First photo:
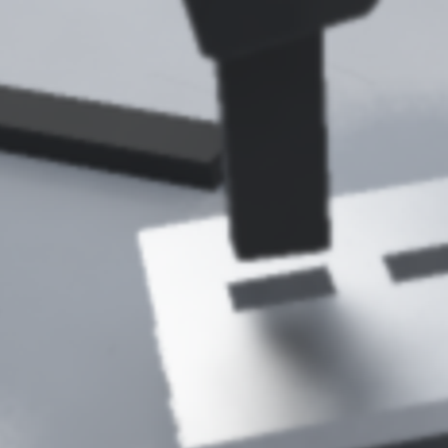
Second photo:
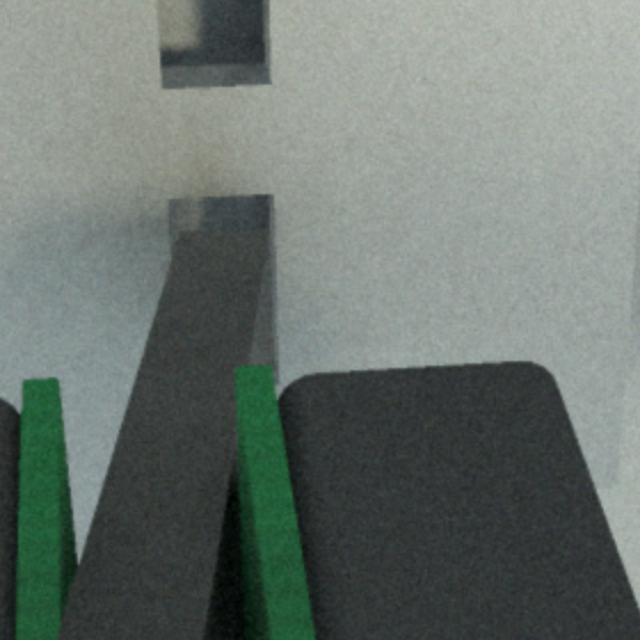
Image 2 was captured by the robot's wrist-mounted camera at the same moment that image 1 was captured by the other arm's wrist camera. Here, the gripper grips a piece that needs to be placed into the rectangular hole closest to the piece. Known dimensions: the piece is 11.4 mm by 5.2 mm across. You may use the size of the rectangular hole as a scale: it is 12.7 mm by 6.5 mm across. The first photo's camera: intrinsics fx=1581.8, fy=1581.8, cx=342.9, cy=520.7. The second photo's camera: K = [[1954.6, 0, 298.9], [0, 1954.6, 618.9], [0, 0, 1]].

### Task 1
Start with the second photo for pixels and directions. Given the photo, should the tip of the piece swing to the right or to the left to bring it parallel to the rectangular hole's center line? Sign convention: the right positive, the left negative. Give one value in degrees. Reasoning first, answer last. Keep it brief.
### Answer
Tip at (230, 319)
30 mm back along its center line: (188, 529)
If it were straight, that would be at (271, 561)
The difference has a component of 75.7 px to the left
At about 21.47 px/mm, that's 75.7 / 21.47 = 3.5 mm
Its tail end leans asin(3.5 / 30) = 7° that way, so its tip points to the right
Answer: -7

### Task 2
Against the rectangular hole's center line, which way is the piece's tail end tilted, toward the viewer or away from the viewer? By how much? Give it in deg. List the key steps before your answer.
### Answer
Tip at (230, 319)
30 mm back along its center line: (188, 529)
If it were straight, that would be at (271, 561)
The difference has a component of 42.4 px toward the viewer
At about 18.85 px/mm, that's 42.4 / 18.85 = 2.2 mm
Its tail end leans asin(2.2 / 30) = 4° that way, so its tip points away from the viewer
Answer: 4° toward

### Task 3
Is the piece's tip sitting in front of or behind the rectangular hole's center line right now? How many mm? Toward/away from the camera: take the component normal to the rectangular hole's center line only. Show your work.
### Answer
The second photo: tip at (230, 319), rectangular hole at (225, 294)
The first photo: tip at (280, 251), rectangular hole at (281, 288)
Let g be the gap along the axis, d the offset away from the second photo's camera, and s the offset to the right in the second photo
s ≈ 0.1 mm
In the second photo it looks 1.5 mm out along the axis: 0.37 g + 0.93 d = 1.5
In the first photo it looks 4.2 mm out along the axis: 0.82 g - 0.13 d - 0.56 s = 4.2
Solving: g = 5.1 mm, d = -0.4 mm
Answer: 0.4 mm in front
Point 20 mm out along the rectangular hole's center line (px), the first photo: (264, 139)
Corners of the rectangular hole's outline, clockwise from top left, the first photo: (224, 282), (327, 264), (338, 294), (233, 313)
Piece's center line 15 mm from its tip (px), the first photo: (273, 129)
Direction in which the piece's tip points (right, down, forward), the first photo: [0.03, 0.81, 0.58]
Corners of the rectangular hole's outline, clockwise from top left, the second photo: (167, 199), (274, 193), (279, 385), (178, 390)
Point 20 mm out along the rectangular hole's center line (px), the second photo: (248, 431)
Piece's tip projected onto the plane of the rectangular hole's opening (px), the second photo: (224, 288)
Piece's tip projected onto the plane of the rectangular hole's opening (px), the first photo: (284, 287)
